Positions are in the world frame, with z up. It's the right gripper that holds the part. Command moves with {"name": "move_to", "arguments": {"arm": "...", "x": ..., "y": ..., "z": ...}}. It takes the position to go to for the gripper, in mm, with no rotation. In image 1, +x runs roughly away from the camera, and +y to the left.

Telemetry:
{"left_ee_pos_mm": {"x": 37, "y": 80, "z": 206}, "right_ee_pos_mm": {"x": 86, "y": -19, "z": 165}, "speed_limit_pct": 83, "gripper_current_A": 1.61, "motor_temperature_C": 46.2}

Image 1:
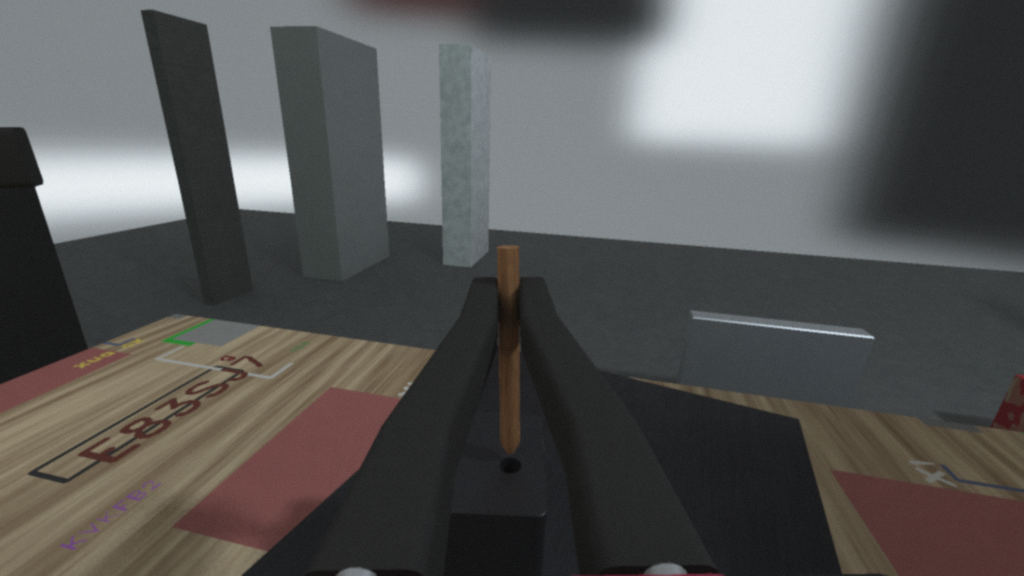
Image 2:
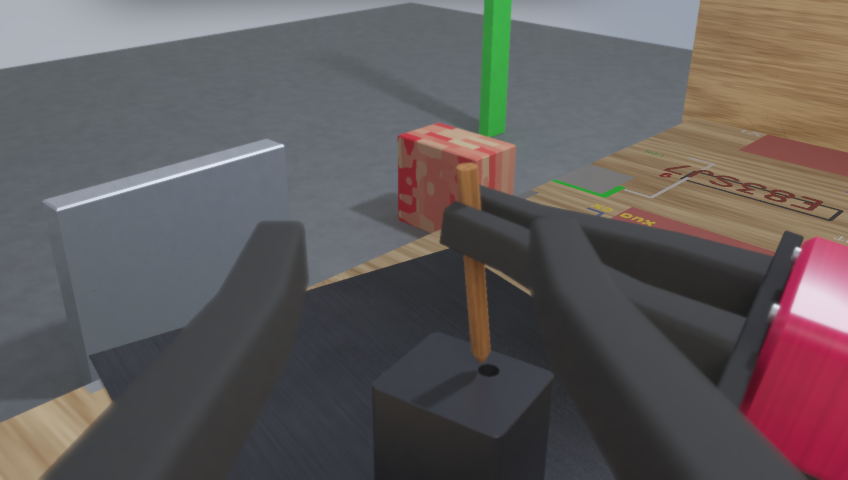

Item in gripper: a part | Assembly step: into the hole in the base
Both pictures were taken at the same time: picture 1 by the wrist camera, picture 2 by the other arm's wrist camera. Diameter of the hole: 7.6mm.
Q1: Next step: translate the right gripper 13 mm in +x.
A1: {"name": "move_to", "arguments": {"arm": "right", "x": 99, "y": -19, "z": 165}}
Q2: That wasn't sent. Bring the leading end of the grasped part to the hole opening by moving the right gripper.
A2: {"name": "move_to", "arguments": {"arm": "right", "x": 83, "y": -19, "z": 162}}
